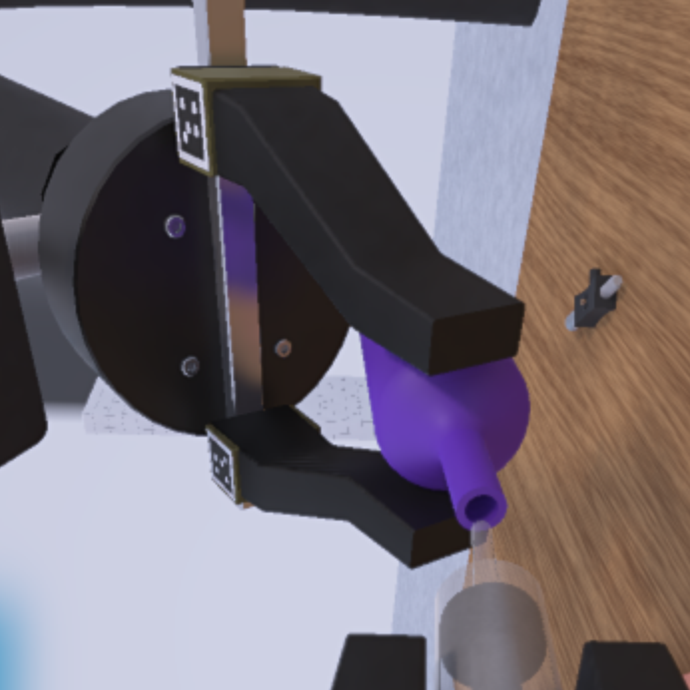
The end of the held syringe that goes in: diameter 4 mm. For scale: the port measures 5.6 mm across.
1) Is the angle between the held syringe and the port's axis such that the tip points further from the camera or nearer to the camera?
Further
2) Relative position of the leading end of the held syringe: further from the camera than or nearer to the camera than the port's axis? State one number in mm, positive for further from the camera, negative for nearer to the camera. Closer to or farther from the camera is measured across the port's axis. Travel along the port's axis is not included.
3
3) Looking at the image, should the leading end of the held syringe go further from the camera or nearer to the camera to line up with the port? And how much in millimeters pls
Nearer, 3 mm
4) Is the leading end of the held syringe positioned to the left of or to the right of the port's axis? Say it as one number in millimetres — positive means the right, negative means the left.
-1
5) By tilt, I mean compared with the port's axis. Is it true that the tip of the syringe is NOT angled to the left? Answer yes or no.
yes
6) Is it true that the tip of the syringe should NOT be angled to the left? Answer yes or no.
no
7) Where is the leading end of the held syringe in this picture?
x=481, y=529
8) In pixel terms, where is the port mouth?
x=481, y=509
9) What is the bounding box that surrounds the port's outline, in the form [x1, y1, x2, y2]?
[464, 494, 498, 523]
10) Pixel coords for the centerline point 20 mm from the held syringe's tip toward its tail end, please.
x=487, y=596
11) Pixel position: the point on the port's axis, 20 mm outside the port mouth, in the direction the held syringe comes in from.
x=505, y=582
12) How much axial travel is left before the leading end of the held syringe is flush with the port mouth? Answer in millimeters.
2 mm
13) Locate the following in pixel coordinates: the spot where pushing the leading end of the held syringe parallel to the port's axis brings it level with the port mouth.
x=479, y=523
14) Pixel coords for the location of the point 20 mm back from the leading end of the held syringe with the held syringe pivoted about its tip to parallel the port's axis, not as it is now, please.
x=505, y=605
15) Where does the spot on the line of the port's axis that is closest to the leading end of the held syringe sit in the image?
x=483, y=515
